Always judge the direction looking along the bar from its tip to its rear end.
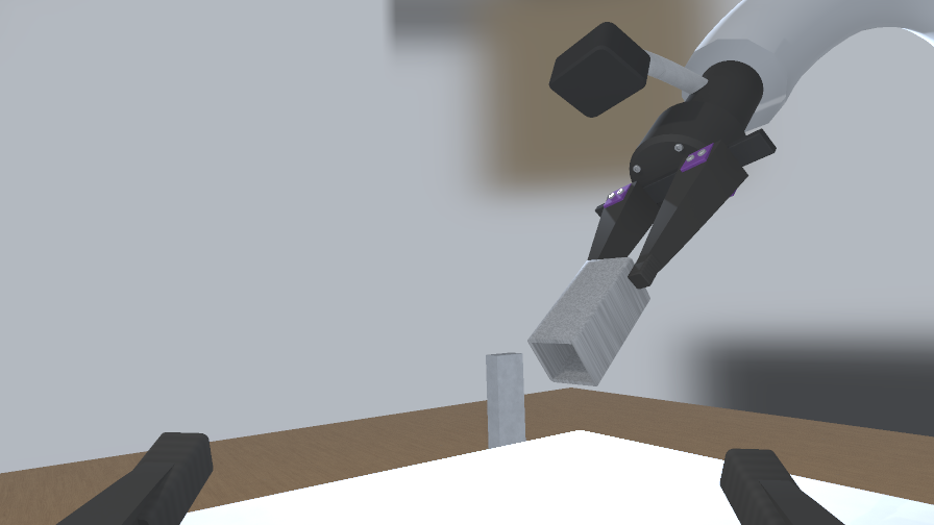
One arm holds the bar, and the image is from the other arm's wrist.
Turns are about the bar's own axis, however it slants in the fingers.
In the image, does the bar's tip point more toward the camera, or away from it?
Toward

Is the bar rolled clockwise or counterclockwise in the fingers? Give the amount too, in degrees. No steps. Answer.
15° clockwise

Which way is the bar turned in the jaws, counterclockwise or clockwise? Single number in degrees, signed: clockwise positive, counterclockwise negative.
15
